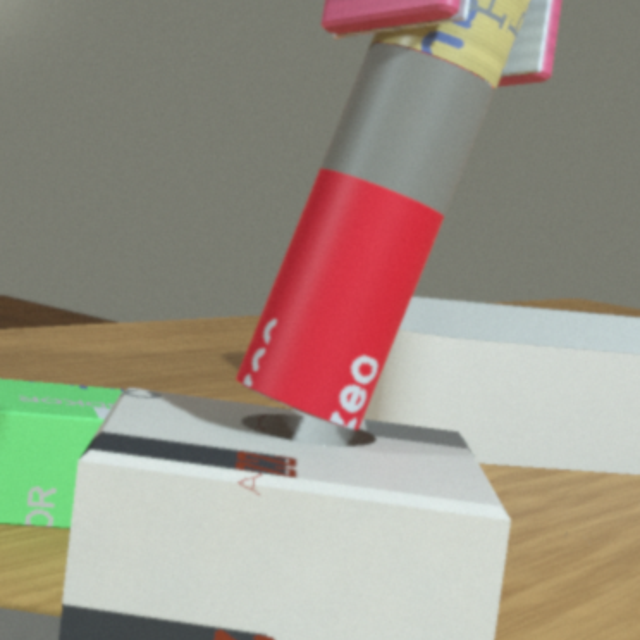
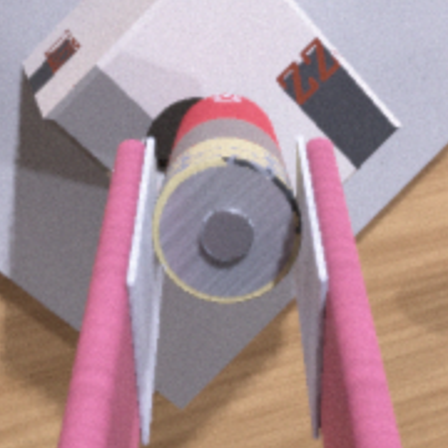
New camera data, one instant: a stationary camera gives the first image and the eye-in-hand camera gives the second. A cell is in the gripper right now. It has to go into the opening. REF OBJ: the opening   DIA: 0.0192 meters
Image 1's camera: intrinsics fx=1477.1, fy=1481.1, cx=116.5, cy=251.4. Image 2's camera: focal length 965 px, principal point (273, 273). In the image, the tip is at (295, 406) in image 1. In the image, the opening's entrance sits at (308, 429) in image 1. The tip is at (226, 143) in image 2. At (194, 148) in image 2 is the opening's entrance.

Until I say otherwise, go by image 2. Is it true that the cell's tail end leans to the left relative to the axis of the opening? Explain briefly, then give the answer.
Tip at (226, 143)
50 mm back along its center line: (227, 204)
If it were straight, that would be at (319, 238)
The difference has a component of 88.7 px to the left
At about 6.97 px/mm, that's 88.7 / 6.97 = 12.7 mm
Its tail end leans asin(12.7 / 50) = 15° that way, so its tip points to the right
=> yes
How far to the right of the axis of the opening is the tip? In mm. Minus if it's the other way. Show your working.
Tip at (226, 143), opening at (194, 148)
Gap along the axis ≈ 4.0 mm
Pushed straight in, it lands at (221, 137)
Its miss has a component of 26.4 px to the right
Scale that way ≈ 5.19 px/mm
Offset = 26.4 / 5.19 = 5.1 mm
=> 5.1
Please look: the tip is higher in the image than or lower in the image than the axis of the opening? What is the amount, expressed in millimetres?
higher, 1.5 mm
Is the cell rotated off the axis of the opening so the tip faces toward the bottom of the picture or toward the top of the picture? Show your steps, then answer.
Tip at (226, 143)
50 mm back along its center line: (227, 204)
If it were straight, that would be at (319, 238)
The difference has a component of 38.9 px toward the top of the picture
At about 6.81 px/mm, that's 38.9 / 6.81 = 5.7 mm
Its tail end leans asin(5.7 / 50) = 7° that way, so its tip points toward the bottom of the picture
=> down
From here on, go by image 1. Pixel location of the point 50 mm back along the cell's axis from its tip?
(430, 70)
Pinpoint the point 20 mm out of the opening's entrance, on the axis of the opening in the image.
(326, 290)
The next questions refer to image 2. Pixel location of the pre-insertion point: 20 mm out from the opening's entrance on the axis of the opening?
(222, 179)
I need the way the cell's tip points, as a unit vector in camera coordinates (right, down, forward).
[-0.05, -0.29, 0.95]
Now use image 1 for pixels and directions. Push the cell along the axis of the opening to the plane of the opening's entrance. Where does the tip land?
(292, 434)
